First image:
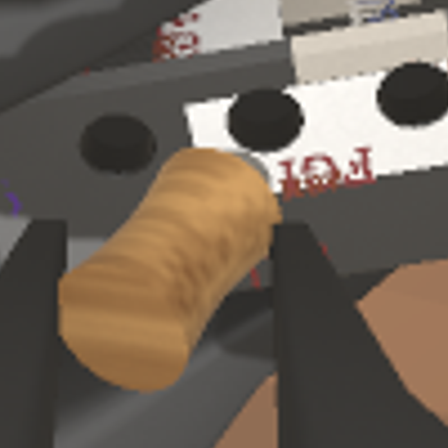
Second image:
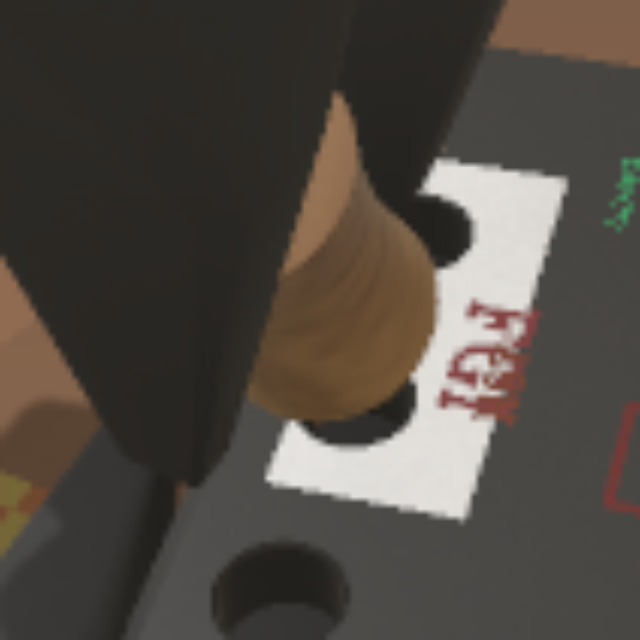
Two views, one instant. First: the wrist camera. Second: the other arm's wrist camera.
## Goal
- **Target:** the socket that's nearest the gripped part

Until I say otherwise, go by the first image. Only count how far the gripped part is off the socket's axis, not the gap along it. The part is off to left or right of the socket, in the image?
Left
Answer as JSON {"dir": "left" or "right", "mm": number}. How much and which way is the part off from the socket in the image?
{"dir": "left", "mm": 2.8}
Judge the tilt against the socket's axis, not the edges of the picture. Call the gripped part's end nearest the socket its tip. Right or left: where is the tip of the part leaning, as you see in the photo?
right
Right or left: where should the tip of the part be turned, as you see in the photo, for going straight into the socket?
left
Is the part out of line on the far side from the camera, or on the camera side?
On the far side from the camera, 1.1 mm.
